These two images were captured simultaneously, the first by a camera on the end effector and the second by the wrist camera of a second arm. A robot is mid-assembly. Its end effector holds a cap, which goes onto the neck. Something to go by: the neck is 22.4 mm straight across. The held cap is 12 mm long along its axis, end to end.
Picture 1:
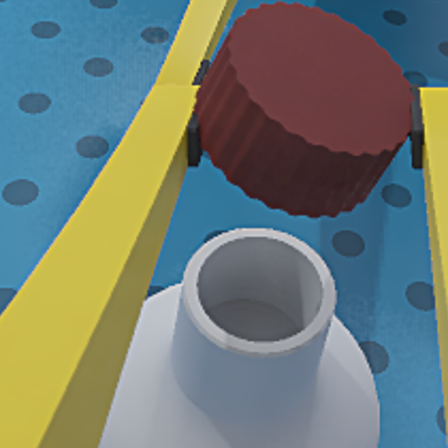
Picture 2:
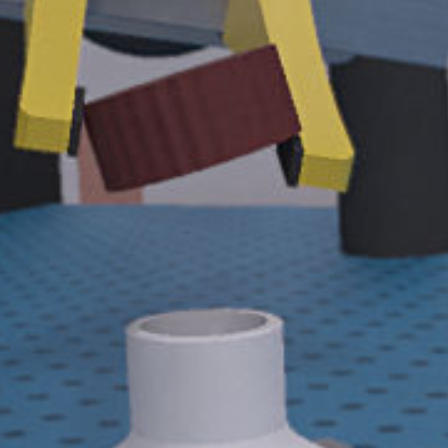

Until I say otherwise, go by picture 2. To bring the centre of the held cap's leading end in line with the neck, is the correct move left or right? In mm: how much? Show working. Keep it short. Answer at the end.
Lower end at (204, 159), neck at (203, 323)
Gap along the axis ≈ 23.6 mm
Pushed straight on, it lands at (212, 330)
Its miss has a component of 7.9 px right
Scale that way ≈ 7.13 px/mm
Offset = 7.9 / 7.13 = 1.1 mm
So: 1.1 mm left
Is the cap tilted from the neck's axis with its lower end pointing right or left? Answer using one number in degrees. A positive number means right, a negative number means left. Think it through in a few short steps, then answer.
Lower end at (204, 159)
10 mm back along its center line: (181, 89)
If it were straight, that would be at (200, 86)
The difference has a component of 19.1 px left
At about 7.39 px/mm, that's 19.1 / 7.39 = 2.6 mm
Its top leans asin(2.6 / 10) = 15° that way, so its lower end points right
So: +15
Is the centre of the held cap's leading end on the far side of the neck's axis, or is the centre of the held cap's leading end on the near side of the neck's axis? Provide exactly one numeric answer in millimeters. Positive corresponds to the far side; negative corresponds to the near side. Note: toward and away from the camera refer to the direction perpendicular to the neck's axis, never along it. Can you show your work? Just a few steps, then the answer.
Picture 2: lower end at (204, 159), neck at (203, 323)
Picture 1: lower end at (286, 135), neck at (260, 286)
Let g be the gap along the axis, d the offset away from picture 2's camera, and s the offset to the right in picture 2
s ≈ 1.1 mm
In picture 2 it looks 22.1 mm out along the axis: 0.98 g + 0.19 d = 22.1
In picture 1 it looks 19.7 mm out along the axis: 0.64 g - 0.76 d + 0.01 s = 19.7
Solving: g = 23.7 mm, d = -5.9 mm
So: -5.9
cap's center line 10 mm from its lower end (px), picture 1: (317, 84)
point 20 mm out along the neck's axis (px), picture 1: (283, 186)
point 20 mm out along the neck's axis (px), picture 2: (197, 183)
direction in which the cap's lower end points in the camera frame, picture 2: [0.30, 0.94, 0.16]
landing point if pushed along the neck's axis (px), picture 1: (260, 253)
